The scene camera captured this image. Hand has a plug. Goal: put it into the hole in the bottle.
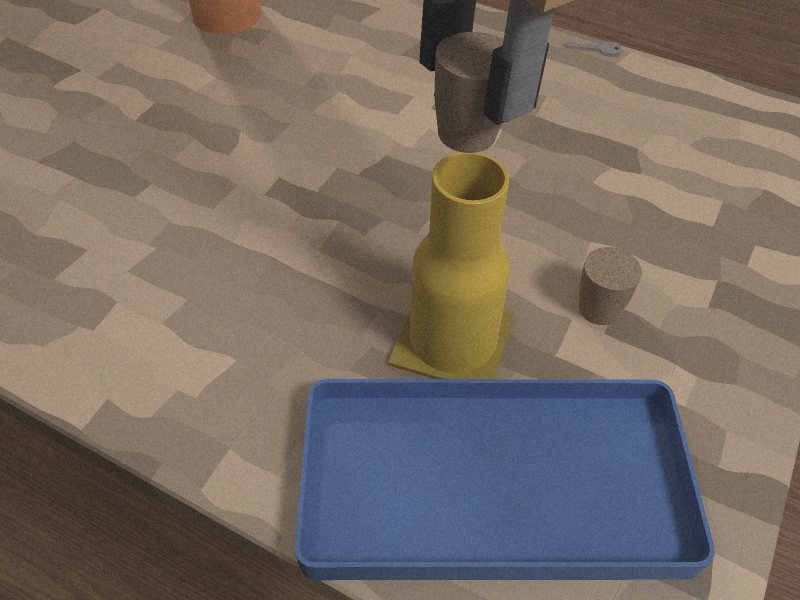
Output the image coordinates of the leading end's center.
(466, 134)
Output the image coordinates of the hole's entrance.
(470, 176)
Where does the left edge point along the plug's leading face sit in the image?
(438, 130)
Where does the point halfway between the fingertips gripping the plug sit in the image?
(475, 84)
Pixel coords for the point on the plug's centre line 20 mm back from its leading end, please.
(471, 98)
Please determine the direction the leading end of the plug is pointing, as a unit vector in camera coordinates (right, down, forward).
[-0.05, 0.63, 0.77]
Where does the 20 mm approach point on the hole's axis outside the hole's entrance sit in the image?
(474, 145)
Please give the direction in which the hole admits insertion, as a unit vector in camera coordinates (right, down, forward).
[-0.02, 0.63, 0.78]
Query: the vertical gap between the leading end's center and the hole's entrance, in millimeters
29
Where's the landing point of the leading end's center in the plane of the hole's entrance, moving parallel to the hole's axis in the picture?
(462, 181)
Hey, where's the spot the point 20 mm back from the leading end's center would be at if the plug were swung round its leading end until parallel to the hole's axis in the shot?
(470, 98)
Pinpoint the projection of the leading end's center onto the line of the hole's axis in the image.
(475, 129)
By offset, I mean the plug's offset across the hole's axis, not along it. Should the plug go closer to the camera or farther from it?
Farther
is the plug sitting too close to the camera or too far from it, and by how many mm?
too close to the camera, 4 mm
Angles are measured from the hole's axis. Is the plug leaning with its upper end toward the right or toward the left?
Its upper end is leaning toward the right.
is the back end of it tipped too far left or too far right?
right
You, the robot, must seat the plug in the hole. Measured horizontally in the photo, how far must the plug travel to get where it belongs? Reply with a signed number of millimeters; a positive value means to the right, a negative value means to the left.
+4 mm
